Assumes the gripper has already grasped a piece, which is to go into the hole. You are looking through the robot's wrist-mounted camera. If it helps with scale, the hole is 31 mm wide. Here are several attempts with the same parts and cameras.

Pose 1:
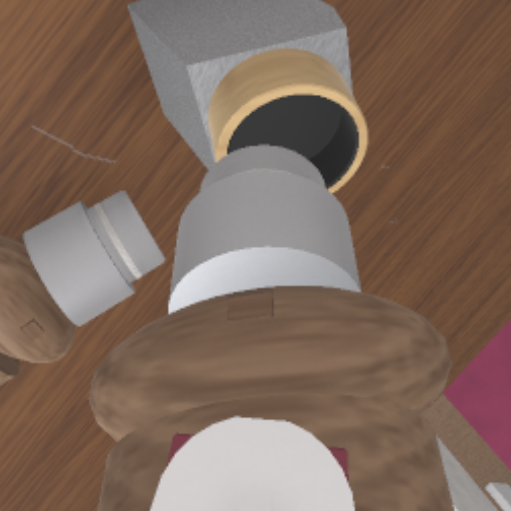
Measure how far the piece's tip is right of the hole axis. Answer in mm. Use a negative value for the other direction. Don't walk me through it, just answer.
-9

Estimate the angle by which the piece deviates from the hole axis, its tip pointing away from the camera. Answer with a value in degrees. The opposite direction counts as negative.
2

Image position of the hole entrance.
(293, 152)

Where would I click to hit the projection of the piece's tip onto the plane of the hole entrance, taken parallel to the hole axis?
(252, 154)

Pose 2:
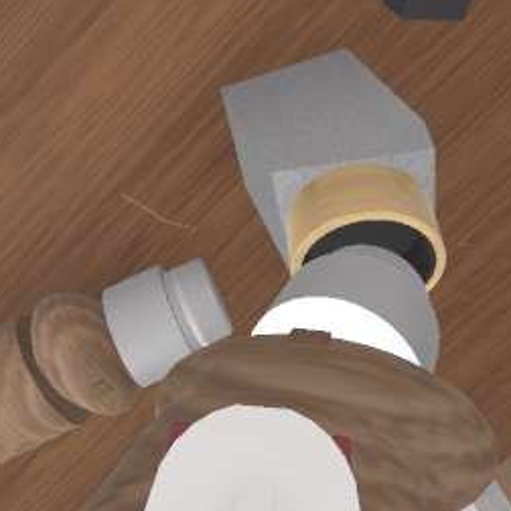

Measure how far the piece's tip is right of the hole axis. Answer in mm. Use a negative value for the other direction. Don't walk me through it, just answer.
-1

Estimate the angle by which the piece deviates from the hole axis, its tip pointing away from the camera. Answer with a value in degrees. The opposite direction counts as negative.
26

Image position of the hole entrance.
(368, 269)

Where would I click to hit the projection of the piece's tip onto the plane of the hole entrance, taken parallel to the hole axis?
(365, 274)

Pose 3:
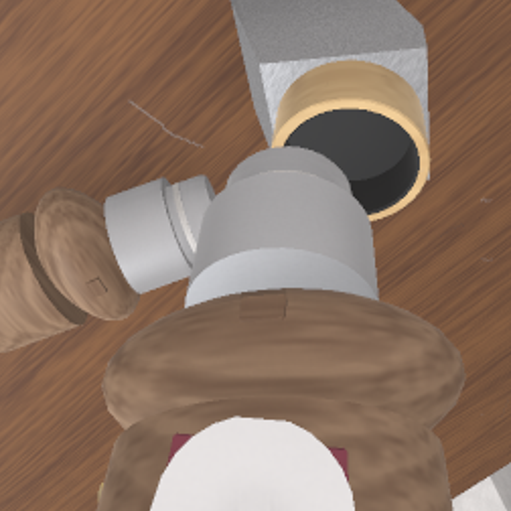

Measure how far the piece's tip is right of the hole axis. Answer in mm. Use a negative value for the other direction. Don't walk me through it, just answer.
-13

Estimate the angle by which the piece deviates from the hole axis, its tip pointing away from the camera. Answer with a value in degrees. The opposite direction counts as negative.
0

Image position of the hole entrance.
(348, 166)

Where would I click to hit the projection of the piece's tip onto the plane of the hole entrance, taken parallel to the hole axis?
(292, 159)

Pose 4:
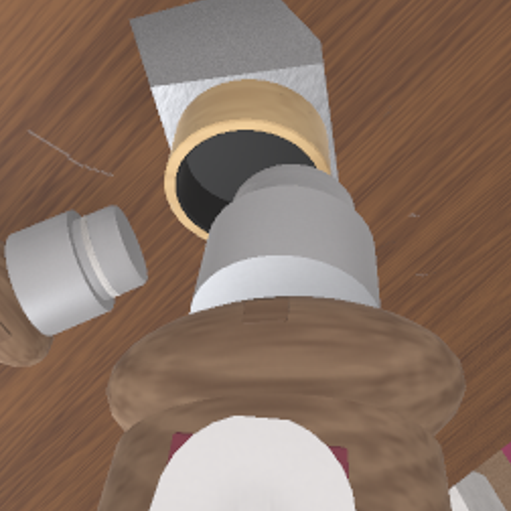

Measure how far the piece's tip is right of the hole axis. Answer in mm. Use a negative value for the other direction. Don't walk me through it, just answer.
10

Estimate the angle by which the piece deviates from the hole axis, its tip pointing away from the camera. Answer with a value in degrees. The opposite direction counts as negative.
2

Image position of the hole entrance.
(248, 190)

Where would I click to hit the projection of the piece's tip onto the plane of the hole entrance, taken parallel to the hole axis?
(293, 205)

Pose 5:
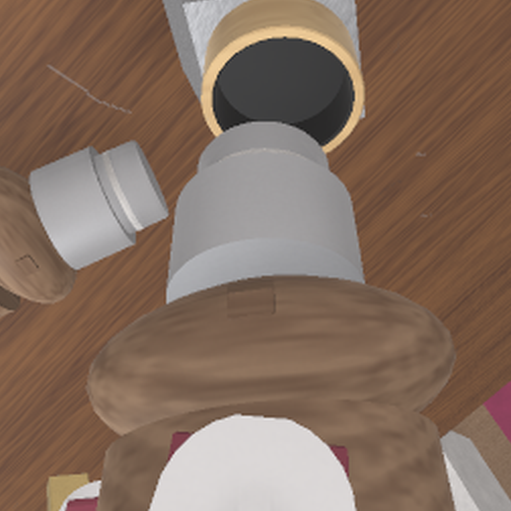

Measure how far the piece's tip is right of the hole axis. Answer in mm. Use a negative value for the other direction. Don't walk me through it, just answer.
-5

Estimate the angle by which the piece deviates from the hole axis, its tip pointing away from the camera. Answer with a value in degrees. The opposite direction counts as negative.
-6

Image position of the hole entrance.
(283, 101)

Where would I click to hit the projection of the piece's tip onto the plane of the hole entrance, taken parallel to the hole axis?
(262, 122)

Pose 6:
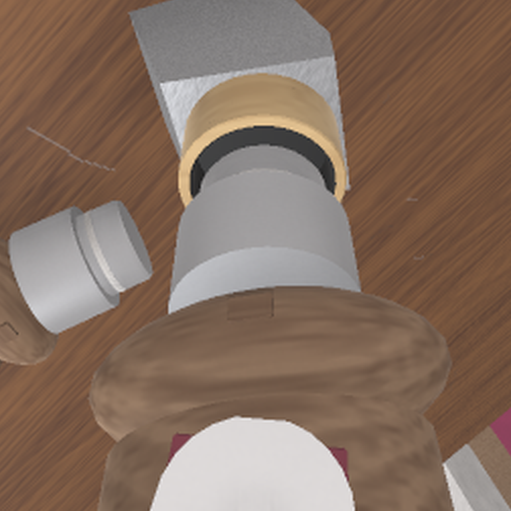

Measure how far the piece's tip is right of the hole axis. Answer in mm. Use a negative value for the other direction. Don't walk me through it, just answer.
0

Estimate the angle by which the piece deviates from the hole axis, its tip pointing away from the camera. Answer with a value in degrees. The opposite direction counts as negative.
0

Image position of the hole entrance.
(262, 185)

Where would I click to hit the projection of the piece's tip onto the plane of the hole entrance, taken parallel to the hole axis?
(262, 185)

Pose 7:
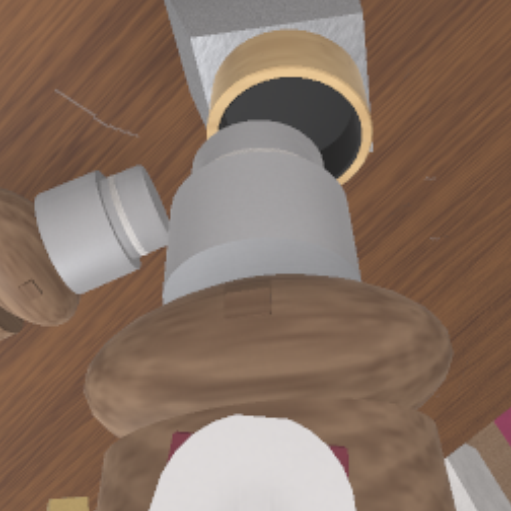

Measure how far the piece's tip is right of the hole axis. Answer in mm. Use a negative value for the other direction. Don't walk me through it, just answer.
-7

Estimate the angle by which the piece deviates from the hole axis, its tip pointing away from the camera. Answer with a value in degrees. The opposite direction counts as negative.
-6

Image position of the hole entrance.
(289, 139)

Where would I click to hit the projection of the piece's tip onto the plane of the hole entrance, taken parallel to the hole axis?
(258, 138)

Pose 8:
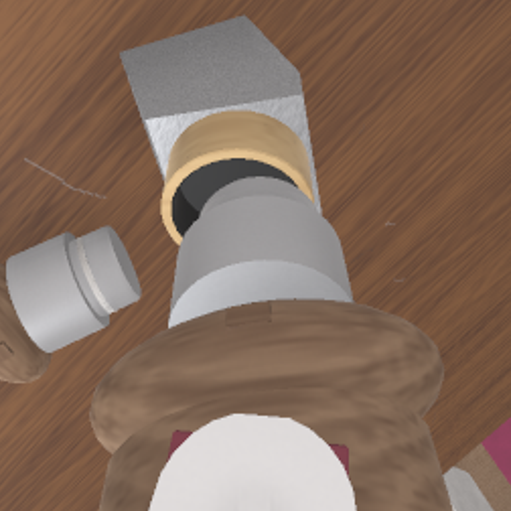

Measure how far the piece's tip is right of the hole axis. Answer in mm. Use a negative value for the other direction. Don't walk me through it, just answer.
5

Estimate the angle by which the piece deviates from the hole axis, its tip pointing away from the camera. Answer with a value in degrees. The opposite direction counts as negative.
5

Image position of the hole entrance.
(238, 212)

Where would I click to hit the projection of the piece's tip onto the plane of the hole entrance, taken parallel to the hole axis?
(258, 198)
